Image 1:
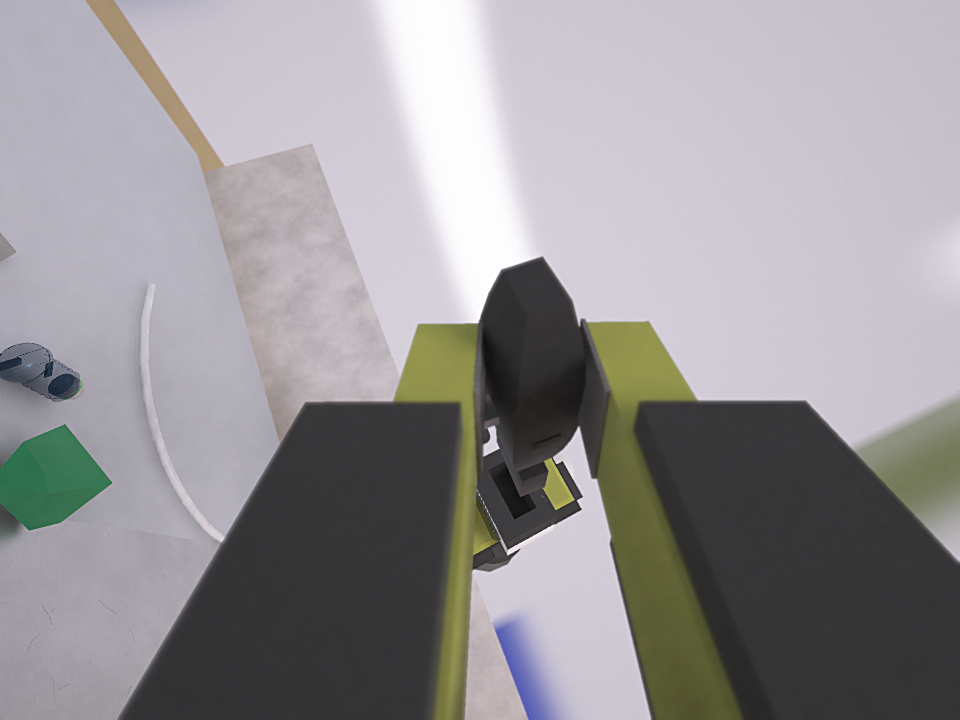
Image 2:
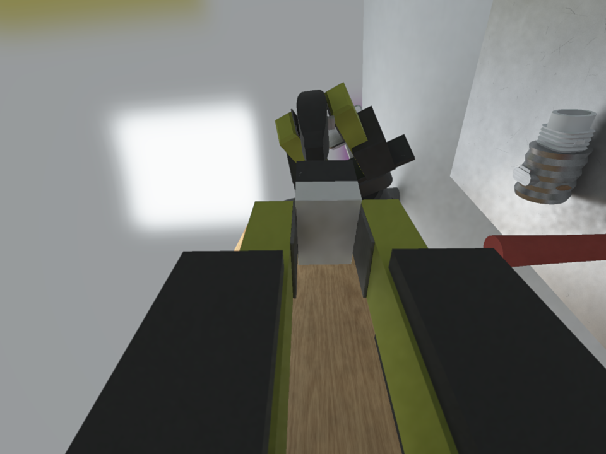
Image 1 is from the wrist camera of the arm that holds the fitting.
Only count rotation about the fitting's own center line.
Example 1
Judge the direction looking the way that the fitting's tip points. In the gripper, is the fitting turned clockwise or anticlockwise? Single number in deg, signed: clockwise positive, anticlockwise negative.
-22
